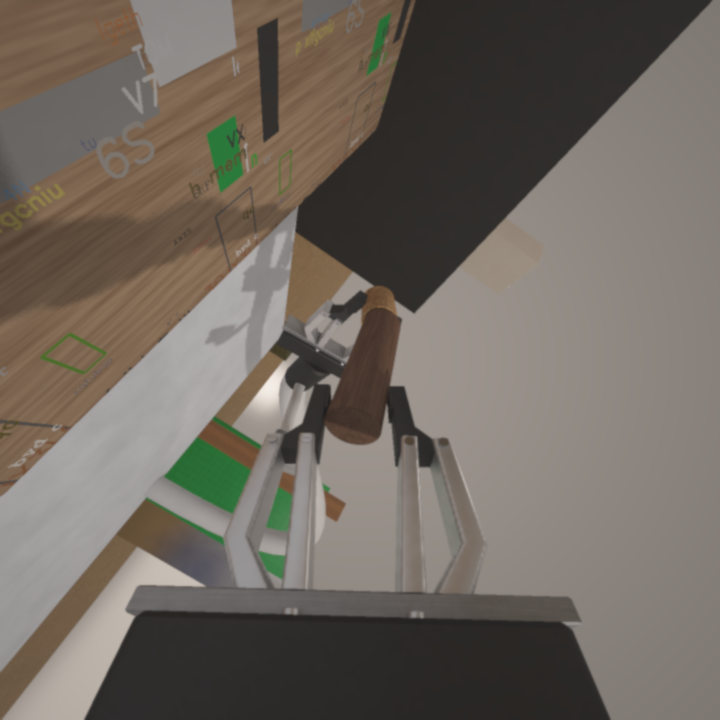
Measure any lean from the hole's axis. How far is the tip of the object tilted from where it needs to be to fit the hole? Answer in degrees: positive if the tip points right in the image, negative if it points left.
+11°

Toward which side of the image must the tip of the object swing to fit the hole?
Left

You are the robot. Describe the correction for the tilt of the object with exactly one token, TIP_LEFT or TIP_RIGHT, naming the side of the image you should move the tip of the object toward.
TIP_LEFT

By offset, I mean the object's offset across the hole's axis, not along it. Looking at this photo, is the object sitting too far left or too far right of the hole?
It's sitting too far right.

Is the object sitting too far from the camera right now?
No

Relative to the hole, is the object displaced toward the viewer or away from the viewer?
Toward the viewer

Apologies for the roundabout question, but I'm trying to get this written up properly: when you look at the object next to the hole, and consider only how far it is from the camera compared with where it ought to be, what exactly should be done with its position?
Move it farther from the camera
